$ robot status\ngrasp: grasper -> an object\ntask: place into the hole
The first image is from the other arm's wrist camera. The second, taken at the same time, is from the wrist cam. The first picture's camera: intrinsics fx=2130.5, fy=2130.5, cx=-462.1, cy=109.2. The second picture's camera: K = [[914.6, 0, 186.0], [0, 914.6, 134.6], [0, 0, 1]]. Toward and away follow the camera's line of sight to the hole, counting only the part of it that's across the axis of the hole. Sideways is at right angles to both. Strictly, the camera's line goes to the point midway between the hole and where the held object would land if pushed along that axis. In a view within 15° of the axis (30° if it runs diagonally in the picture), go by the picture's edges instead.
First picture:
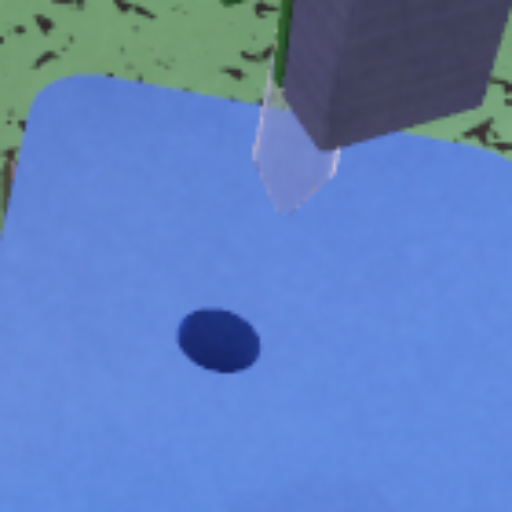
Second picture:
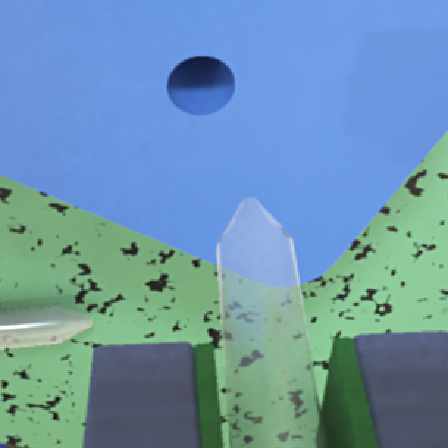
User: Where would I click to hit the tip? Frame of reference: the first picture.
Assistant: (284, 207)
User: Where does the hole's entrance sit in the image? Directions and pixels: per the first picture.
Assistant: (218, 340)
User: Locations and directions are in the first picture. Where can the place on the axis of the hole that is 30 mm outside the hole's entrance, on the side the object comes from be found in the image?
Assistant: (268, 183)
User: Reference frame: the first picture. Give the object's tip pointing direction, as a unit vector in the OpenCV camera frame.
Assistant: [0.10, 0.71, 0.70]
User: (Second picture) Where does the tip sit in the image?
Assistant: (249, 204)
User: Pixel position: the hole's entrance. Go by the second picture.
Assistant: (201, 85)
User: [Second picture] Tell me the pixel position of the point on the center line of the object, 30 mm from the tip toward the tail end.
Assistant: (272, 404)
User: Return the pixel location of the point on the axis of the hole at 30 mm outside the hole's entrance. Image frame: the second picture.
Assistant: (217, 205)
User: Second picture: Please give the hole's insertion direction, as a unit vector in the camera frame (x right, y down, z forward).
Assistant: [-0.05, -0.54, 0.84]
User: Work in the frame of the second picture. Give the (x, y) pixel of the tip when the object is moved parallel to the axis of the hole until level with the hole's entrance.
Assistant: (227, 85)
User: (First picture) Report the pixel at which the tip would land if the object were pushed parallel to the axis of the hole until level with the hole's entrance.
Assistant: (232, 364)
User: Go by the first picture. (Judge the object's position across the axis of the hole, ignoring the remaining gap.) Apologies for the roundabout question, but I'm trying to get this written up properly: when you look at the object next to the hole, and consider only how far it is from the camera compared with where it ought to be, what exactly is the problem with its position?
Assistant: It's too close to the camera
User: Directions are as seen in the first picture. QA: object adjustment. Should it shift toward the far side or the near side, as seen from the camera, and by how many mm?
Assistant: Far side, 3.1 mm
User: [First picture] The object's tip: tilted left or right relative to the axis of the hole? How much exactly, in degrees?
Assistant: right, 4 degrees
